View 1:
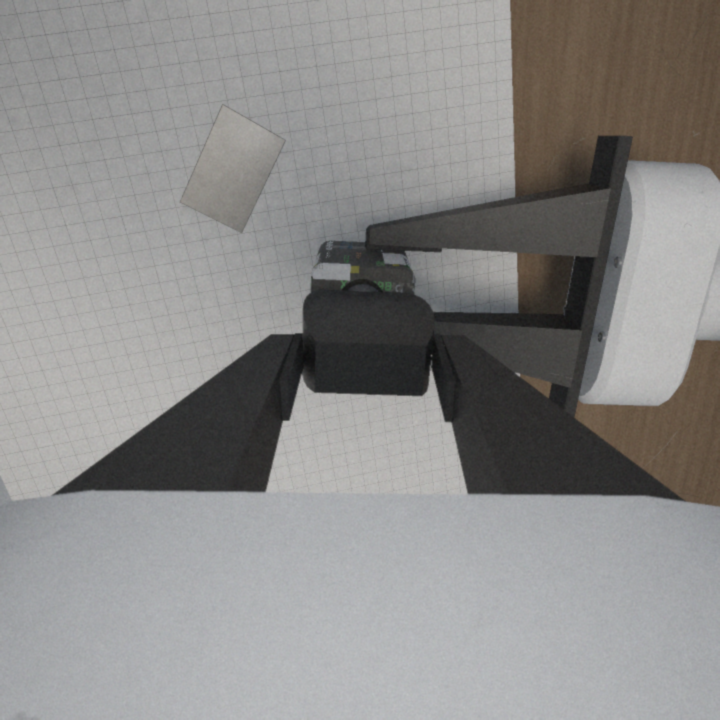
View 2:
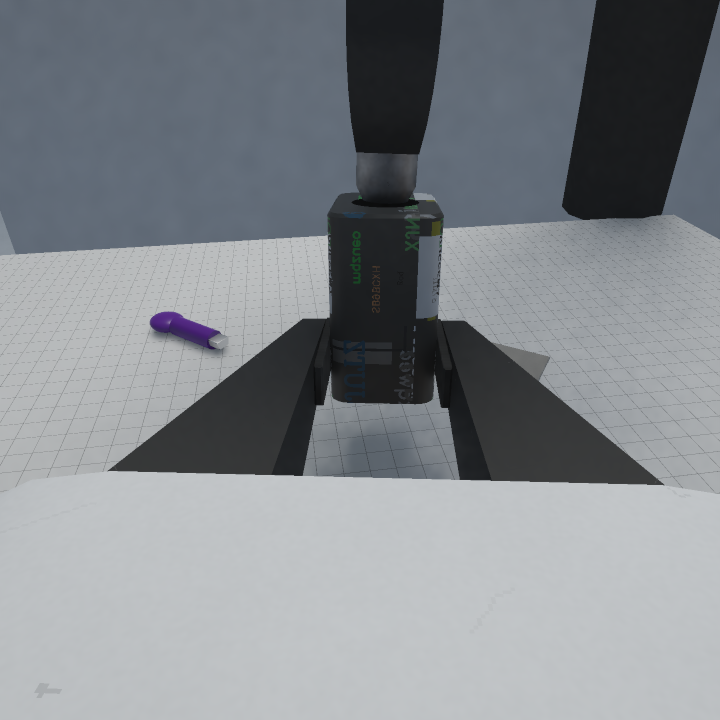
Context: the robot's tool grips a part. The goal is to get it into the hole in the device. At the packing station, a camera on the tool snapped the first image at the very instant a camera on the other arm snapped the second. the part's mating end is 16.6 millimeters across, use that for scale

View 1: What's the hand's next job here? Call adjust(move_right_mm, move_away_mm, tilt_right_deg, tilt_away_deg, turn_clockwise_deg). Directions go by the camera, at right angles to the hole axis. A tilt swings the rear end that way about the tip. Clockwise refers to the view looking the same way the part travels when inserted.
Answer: adjust(-0.1, -0.1, -1, 2, 0)
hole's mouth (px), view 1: (361, 301)
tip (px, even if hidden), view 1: (362, 302)
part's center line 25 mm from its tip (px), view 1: (364, 319)
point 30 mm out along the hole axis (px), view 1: (362, 324)
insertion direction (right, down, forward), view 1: [0.00, -0.37, 0.93]
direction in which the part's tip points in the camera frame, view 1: [-0.03, -0.34, 0.94]
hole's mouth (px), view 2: (385, 202)
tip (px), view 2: (385, 199)
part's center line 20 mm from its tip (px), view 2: (388, 121)
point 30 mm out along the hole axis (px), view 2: (387, 82)
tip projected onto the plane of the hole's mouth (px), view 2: (385, 202)
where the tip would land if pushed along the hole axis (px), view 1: (362, 301)
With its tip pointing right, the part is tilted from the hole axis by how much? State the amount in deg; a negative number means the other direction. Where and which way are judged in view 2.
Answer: -2
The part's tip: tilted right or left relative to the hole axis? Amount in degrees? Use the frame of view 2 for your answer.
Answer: 2° left
